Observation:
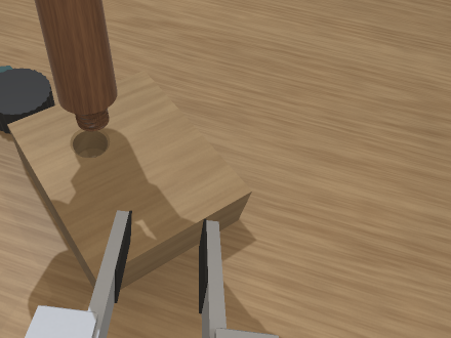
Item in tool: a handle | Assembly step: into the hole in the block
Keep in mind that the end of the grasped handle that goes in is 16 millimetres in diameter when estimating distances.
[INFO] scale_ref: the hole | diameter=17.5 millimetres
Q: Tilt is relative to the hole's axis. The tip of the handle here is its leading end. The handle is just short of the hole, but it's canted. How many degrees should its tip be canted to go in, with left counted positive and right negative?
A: +4°
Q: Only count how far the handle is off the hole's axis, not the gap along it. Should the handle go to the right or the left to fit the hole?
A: It should go to the left.
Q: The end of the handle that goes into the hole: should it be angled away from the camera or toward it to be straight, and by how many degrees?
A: Away from the camera, 6°
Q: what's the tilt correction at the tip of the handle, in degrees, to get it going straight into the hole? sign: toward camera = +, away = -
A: -6°
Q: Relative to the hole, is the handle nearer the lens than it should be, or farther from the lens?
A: Farther
